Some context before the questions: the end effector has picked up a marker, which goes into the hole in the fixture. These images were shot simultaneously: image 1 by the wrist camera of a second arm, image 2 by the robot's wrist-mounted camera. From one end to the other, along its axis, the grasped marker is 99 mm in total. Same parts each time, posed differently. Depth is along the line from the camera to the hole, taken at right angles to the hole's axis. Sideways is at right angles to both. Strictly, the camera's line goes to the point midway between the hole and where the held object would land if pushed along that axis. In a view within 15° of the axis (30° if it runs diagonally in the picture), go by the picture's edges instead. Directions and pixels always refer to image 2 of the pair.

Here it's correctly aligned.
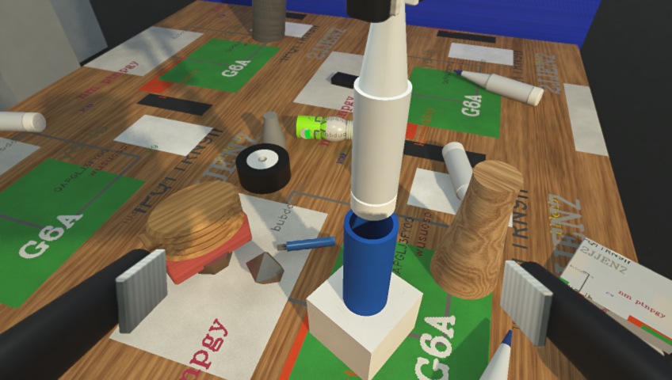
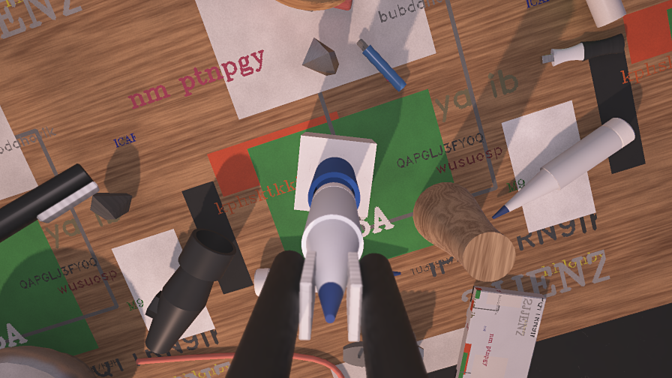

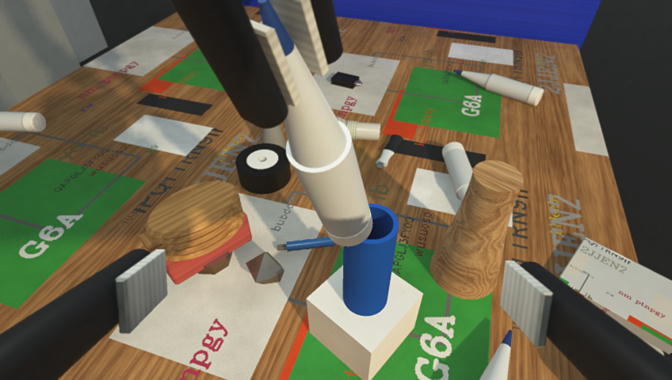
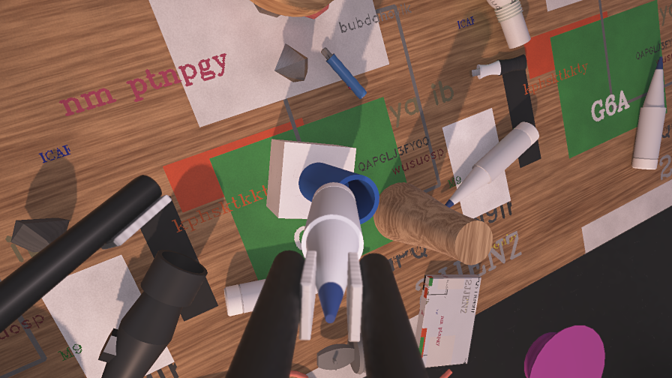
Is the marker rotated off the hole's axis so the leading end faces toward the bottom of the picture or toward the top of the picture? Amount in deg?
11° up
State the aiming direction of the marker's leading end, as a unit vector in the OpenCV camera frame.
[0.00, -0.19, 0.98]

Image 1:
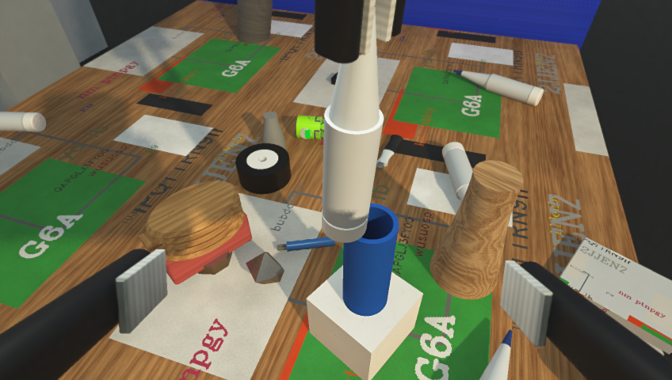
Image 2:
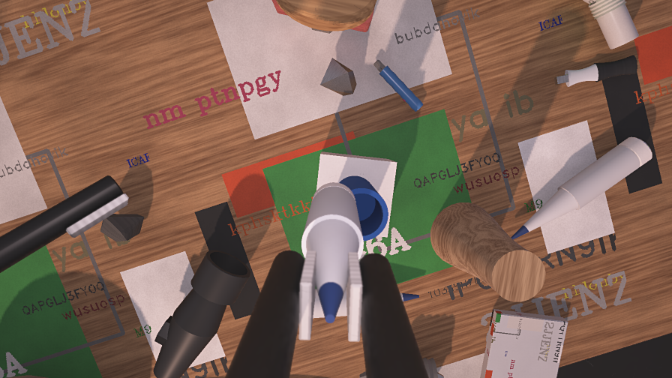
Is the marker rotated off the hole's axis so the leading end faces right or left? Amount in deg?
1° right
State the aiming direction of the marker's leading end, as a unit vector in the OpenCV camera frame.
[0.00, -0.19, 0.98]
